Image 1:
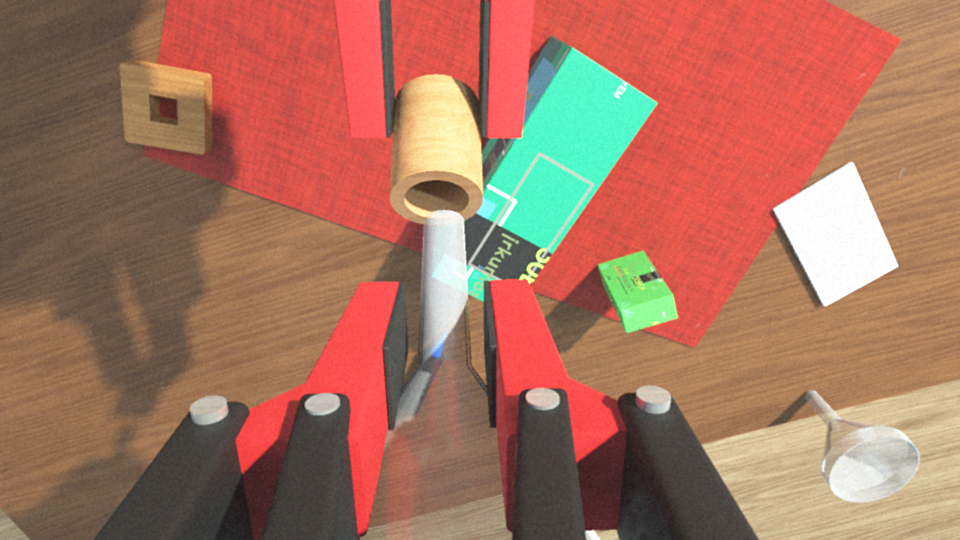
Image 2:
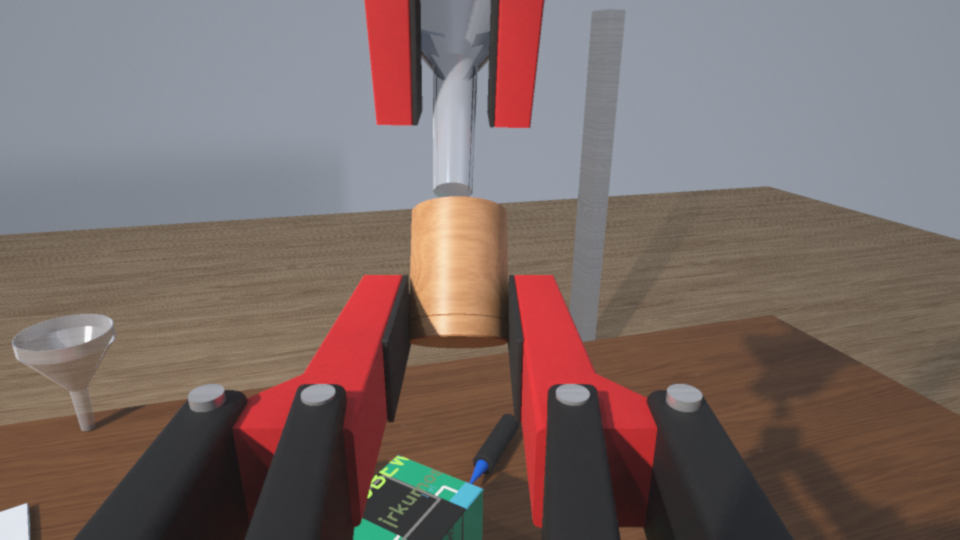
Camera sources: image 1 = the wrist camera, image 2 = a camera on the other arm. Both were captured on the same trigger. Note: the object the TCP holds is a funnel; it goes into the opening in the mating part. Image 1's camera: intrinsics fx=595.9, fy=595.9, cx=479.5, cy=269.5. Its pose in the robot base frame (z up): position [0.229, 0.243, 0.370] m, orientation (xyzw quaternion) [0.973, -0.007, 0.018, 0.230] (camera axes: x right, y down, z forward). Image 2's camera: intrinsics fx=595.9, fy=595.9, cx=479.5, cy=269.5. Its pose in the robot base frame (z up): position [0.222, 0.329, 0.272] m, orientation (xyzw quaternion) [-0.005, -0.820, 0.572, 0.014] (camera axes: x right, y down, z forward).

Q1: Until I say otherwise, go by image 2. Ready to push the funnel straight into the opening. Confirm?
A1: Not yet. Tilt the funnel's back end 5.5 degrees towards the camera, pivoting on its tip. Shift the funnel 1.6 mm right. Then slide it straight in.
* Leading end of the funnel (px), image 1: [443, 219]
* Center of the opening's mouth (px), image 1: [436, 199]
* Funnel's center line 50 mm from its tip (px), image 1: [445, 443]
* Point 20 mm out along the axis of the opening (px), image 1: [436, 274]
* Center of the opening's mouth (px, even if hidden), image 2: [459, 213]
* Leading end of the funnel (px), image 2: [453, 191]
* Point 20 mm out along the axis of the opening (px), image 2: [460, 134]
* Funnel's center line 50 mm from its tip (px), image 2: [456, 19]
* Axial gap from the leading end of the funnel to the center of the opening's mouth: 5.5 mm
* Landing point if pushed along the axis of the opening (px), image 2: [452, 214]
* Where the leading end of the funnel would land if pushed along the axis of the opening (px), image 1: [443, 200]
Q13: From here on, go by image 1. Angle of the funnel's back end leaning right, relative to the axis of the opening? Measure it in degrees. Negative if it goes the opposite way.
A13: +0.1
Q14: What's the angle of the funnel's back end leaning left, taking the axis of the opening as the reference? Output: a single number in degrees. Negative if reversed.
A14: -0.1
